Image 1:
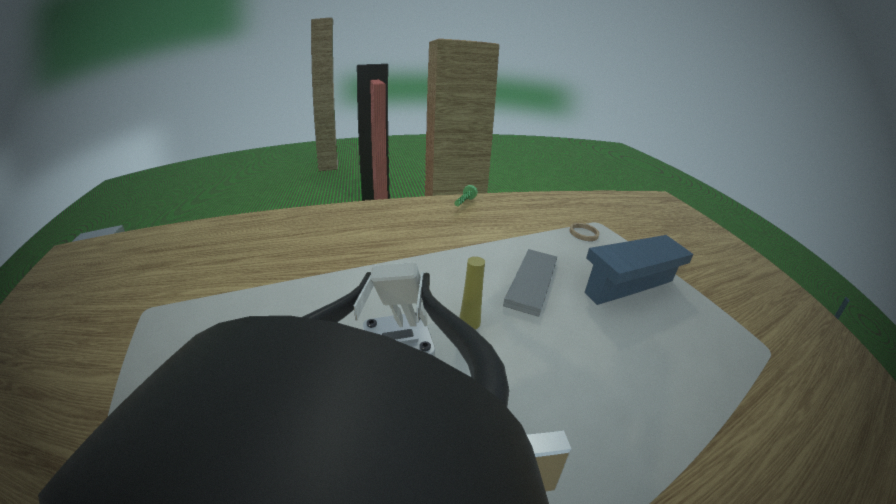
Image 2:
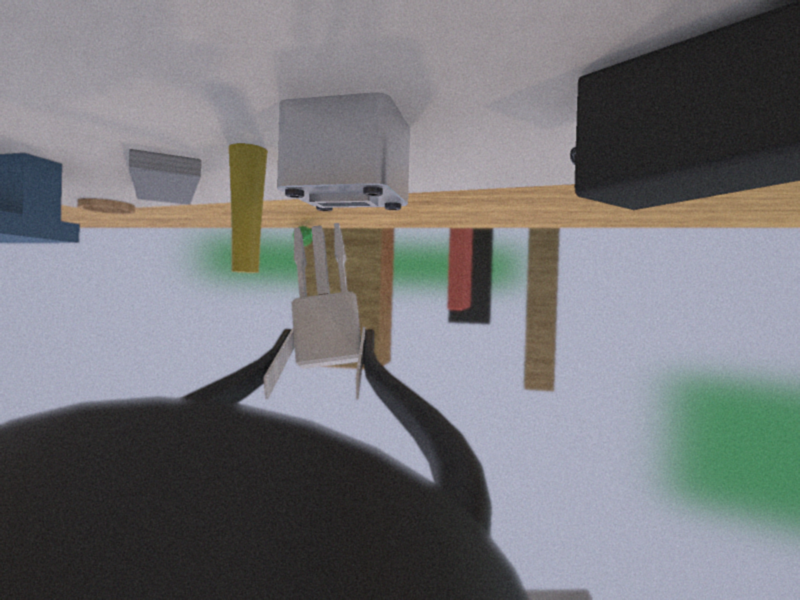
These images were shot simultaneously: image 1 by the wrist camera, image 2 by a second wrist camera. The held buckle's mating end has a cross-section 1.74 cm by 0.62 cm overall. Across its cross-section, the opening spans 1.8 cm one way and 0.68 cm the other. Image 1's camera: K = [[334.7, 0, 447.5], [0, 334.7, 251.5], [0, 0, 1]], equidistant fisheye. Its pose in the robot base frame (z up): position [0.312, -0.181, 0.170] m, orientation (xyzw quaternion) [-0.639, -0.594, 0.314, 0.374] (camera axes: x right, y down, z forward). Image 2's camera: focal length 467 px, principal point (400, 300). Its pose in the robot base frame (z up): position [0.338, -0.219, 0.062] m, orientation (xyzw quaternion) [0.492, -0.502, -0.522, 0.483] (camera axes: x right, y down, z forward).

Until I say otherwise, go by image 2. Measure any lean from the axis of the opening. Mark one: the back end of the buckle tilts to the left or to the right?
right

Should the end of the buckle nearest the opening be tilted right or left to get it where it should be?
right

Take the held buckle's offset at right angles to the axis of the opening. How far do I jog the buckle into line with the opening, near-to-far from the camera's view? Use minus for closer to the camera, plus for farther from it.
-3.2 mm

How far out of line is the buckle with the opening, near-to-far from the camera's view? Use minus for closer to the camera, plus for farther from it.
+3.2 mm

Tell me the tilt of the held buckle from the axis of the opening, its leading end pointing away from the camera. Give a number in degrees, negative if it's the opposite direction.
+19

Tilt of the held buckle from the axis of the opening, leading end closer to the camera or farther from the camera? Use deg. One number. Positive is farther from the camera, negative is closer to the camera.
+19

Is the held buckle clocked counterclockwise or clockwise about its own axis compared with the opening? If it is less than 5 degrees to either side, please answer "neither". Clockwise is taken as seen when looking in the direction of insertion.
clockwise

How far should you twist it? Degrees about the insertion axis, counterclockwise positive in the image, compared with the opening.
+16
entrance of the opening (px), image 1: (397, 334)
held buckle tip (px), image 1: (413, 322)
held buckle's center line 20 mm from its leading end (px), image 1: (406, 303)
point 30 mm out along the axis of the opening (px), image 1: (394, 294)
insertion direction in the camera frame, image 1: [-0.04, 0.85, 0.52]
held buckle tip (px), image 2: (317, 229)
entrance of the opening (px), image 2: (344, 204)
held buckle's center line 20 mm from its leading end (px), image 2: (322, 282)
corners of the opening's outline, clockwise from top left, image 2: (316, 202), (365, 201), (371, 205), (323, 206)
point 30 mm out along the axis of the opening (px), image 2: (341, 290)
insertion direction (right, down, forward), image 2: [0.03, -1.00, -0.01]
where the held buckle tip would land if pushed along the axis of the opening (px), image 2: (318, 204)
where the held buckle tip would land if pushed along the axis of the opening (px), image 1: (413, 332)

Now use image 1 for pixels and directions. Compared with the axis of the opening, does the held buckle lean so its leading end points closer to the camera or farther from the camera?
farther
